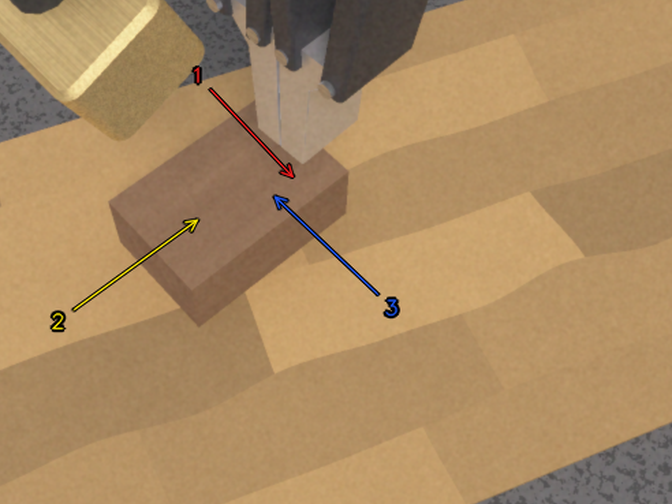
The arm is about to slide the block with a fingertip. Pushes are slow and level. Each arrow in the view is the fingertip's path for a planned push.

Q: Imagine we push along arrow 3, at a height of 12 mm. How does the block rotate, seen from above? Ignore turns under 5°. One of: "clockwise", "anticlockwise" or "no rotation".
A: anticlockwise
